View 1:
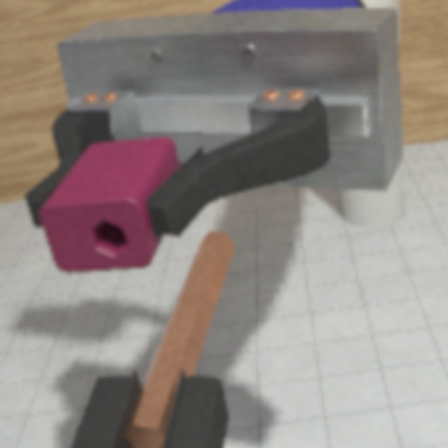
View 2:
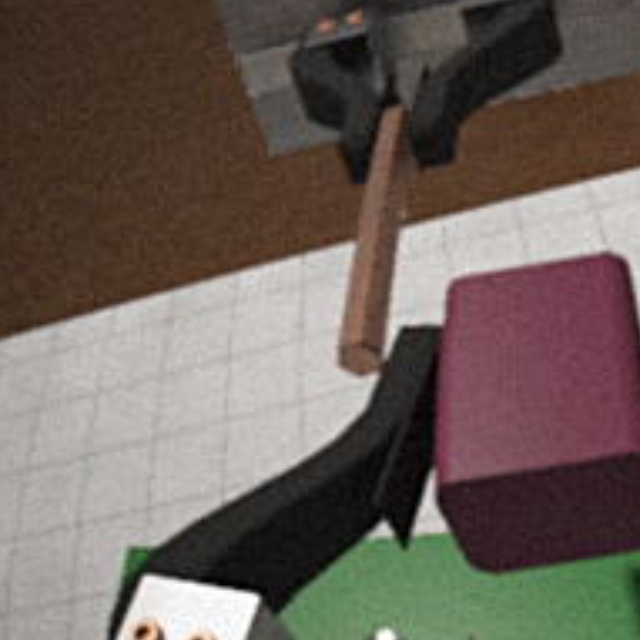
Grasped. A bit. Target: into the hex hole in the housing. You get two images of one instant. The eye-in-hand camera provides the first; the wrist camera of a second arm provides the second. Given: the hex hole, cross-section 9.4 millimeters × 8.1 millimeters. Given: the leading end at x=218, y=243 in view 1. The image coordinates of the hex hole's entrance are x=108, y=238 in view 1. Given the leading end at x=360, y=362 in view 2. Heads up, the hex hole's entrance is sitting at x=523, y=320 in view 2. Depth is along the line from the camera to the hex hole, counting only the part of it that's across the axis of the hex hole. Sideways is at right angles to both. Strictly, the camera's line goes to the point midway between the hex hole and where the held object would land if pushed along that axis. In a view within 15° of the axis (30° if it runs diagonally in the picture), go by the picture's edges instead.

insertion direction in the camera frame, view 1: [-0.03, -0.57, 0.82]
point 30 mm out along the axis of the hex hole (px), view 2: x=523, y=205
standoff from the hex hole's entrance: 0.03 cm
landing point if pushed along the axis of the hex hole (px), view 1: x=218, y=243

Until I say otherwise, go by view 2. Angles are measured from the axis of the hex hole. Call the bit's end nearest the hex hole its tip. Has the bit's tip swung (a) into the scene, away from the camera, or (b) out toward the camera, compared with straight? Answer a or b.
a

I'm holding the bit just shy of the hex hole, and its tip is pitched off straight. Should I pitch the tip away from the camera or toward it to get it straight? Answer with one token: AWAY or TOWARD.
TOWARD

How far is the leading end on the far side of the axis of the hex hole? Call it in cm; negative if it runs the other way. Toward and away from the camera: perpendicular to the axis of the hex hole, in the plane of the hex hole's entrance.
1.26

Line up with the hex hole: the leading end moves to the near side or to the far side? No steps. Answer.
near side
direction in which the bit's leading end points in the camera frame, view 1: [-0.02, -0.53, 0.85]
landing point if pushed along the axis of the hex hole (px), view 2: x=359, y=364
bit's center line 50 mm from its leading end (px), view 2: x=390, y=173
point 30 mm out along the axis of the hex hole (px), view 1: x=70, y=310

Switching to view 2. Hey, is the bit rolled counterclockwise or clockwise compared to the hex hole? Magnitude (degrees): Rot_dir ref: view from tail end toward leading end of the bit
counterclockwise, 20°

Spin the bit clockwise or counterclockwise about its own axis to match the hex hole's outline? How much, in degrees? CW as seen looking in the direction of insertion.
clockwise, 20°

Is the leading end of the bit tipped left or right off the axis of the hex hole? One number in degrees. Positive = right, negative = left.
1

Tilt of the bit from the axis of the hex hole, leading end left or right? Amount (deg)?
right, 1°
